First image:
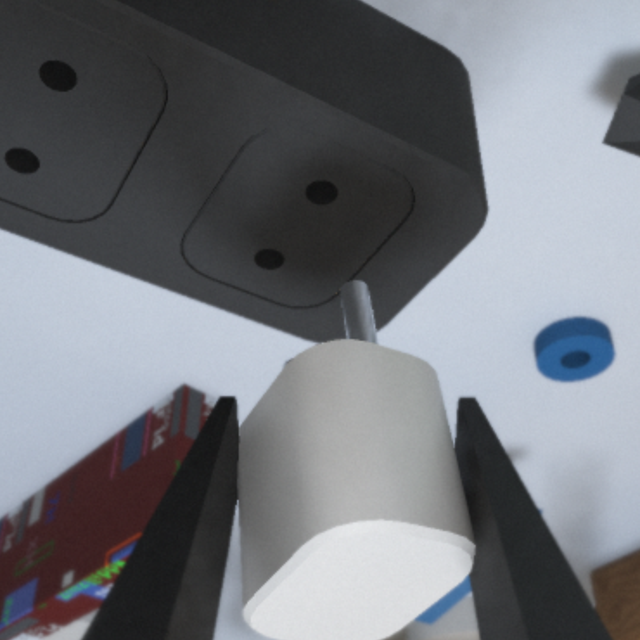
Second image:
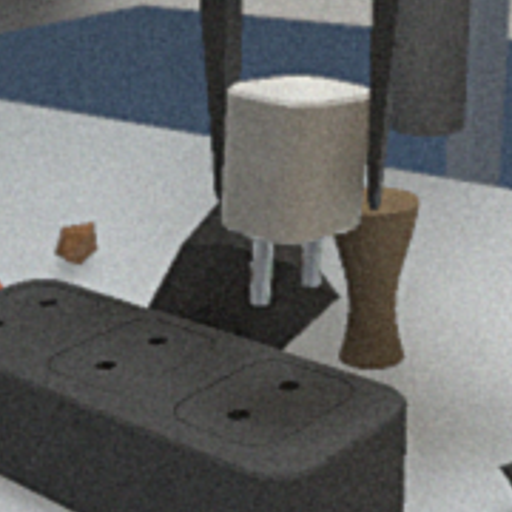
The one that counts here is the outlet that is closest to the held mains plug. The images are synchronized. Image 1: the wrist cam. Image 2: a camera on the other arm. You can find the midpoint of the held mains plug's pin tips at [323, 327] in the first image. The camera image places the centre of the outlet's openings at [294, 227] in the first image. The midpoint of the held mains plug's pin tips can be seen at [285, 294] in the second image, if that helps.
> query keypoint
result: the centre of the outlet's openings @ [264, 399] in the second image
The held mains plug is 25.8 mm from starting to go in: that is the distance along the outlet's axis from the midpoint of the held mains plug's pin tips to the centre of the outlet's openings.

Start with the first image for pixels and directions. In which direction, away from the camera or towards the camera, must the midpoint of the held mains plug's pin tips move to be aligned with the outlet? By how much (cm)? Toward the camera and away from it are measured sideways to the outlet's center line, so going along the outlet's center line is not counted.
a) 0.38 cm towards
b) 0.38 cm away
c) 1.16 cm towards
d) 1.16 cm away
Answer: b
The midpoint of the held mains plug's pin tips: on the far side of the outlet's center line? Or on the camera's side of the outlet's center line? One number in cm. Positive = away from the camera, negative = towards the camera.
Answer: -0.38
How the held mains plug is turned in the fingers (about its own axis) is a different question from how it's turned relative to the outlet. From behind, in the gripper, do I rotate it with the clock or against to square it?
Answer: against
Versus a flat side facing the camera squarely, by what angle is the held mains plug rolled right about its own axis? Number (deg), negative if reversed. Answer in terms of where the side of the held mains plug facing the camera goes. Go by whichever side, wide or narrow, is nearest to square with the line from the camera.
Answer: 34.0
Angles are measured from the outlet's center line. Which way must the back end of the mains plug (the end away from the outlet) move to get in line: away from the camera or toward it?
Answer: Away from the camera
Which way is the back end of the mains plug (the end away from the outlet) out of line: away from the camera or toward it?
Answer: Toward it
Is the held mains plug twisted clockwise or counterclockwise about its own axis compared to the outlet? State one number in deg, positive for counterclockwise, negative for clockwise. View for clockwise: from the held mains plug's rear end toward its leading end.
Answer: 1.4
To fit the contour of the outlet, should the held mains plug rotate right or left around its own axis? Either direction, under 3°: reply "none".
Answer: none
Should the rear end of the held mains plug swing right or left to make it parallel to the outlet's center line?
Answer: left
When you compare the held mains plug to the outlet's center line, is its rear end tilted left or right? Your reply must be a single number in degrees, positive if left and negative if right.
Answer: -5.6
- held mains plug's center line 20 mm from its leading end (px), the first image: [336, 430]
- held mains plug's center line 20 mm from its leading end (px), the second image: [292, 209]
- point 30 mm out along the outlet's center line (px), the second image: [259, 282]
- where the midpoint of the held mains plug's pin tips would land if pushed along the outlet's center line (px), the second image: [288, 394]
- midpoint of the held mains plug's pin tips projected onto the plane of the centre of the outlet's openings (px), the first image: [323, 212]
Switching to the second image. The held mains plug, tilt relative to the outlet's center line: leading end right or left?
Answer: left
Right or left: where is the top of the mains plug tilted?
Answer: right
